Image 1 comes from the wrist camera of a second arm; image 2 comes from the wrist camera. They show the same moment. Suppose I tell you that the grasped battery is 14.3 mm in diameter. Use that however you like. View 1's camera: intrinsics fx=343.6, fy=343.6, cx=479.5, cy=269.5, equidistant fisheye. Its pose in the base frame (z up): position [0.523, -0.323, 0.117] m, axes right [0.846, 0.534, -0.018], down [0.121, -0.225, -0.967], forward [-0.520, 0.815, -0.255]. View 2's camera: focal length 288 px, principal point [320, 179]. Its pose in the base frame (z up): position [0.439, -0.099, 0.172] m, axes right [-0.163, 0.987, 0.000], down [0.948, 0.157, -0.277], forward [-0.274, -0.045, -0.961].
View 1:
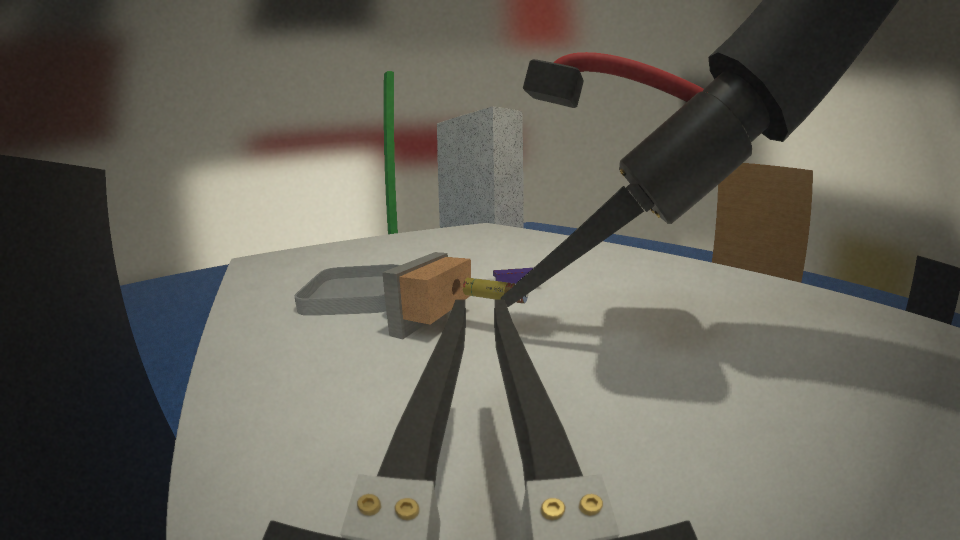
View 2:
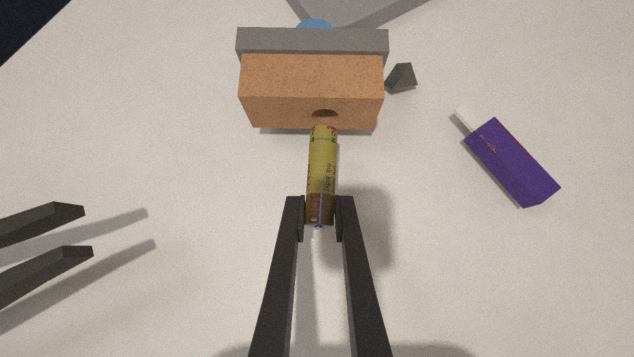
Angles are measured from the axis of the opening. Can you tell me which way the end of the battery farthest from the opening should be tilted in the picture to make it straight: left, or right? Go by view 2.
Right

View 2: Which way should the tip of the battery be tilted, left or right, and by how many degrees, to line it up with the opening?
Left, 2 degrees

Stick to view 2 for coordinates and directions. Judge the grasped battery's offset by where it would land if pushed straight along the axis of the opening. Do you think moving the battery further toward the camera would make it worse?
Yes

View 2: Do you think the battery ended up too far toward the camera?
Yes

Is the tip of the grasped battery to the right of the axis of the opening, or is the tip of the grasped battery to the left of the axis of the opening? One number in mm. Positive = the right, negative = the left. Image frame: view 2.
-0.4
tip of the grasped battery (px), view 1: [466, 286]
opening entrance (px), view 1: [456, 287]
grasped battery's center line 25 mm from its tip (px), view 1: [495, 290]
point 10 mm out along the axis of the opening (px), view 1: [467, 288]
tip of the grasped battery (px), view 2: [323, 130]
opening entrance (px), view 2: [324, 116]
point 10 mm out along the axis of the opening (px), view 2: [324, 132]
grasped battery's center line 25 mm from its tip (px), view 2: [321, 176]
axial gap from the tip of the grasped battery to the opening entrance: 9.7 mm
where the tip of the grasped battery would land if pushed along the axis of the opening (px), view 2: [324, 113]
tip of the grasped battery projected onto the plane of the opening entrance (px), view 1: [456, 285]
